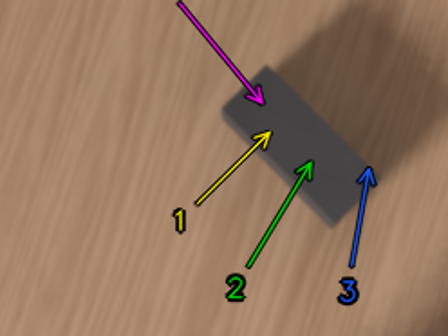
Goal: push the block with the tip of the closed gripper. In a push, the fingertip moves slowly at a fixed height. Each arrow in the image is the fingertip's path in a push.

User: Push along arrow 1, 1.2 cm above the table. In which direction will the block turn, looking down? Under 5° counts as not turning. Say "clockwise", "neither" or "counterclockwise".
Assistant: clockwise
